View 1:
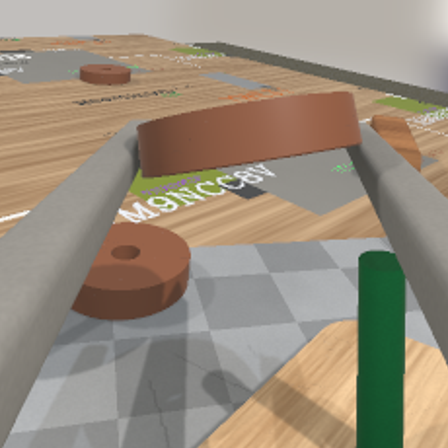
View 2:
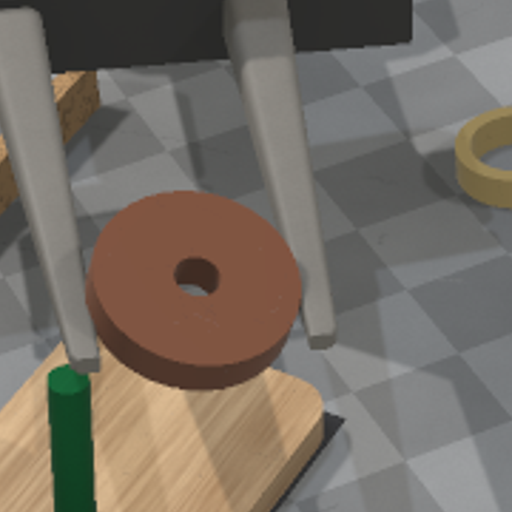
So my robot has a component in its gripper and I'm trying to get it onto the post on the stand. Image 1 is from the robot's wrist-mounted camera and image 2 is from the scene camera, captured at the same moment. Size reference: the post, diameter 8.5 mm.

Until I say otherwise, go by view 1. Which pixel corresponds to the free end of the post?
(382, 260)

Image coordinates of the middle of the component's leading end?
(253, 160)

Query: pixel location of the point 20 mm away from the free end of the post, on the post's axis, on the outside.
(383, 151)

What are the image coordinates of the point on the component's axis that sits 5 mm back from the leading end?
(249, 133)

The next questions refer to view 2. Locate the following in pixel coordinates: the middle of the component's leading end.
(188, 303)

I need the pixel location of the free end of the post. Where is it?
(68, 379)

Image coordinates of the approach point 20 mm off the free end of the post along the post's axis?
(64, 302)

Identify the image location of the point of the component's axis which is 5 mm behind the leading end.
(193, 288)

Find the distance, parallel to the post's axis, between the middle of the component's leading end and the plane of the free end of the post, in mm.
17.8 mm

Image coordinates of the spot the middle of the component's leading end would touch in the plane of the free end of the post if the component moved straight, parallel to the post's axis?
(190, 371)

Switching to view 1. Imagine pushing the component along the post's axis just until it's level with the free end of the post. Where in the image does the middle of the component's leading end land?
(252, 256)

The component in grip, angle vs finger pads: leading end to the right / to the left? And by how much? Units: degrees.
Right, 9°

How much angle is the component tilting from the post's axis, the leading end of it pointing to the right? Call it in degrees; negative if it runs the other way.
11

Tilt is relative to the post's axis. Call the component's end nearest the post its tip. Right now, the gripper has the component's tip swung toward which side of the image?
Right

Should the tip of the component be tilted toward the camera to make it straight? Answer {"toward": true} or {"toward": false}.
{"toward": false}

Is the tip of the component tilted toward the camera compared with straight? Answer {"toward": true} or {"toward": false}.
{"toward": true}
